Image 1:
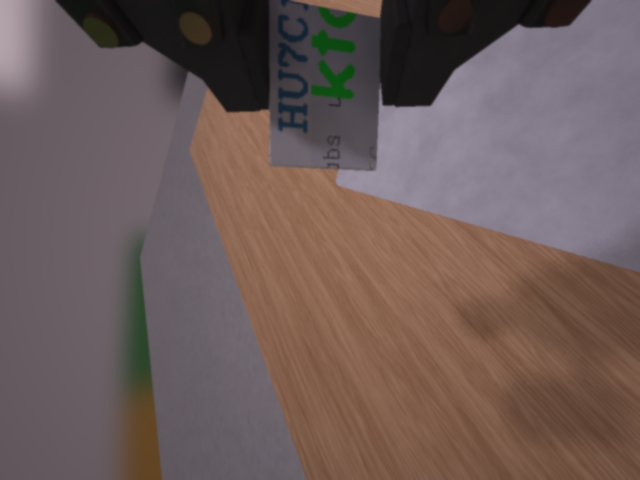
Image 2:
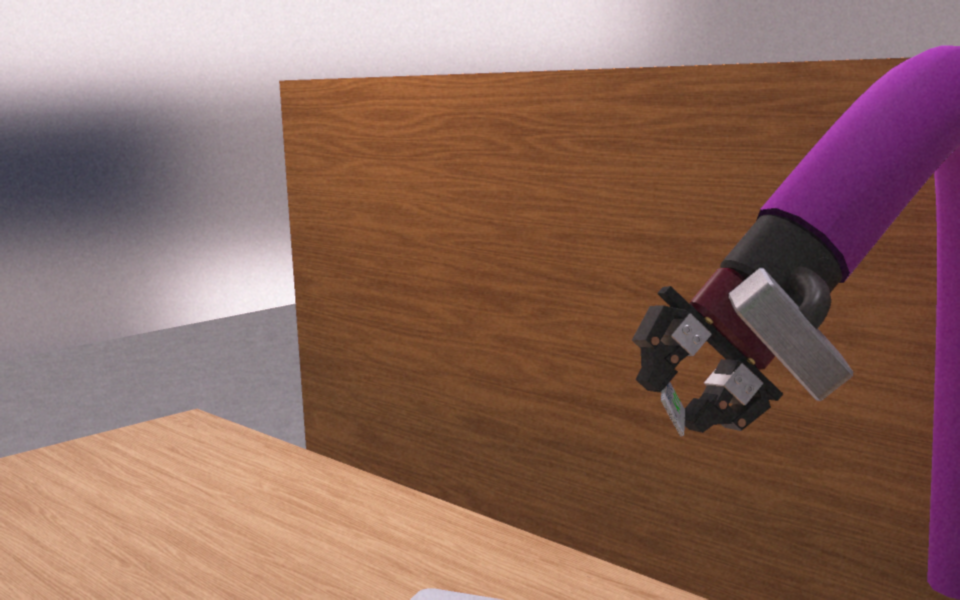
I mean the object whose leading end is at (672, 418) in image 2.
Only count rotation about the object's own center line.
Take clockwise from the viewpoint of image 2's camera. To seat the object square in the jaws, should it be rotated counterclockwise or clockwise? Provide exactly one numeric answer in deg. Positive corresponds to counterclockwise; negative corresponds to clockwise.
18
